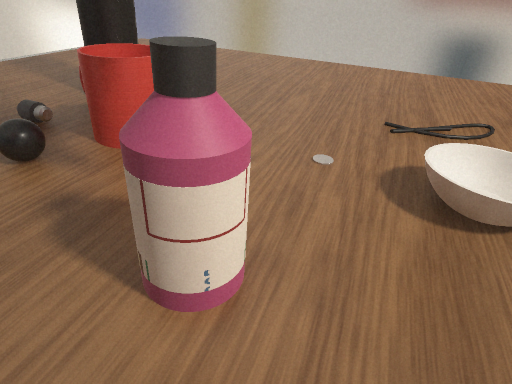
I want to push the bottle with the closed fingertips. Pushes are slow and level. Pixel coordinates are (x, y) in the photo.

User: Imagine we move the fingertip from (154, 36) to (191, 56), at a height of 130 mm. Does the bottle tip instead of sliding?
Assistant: Yes

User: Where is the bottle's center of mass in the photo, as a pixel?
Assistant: (191, 197)
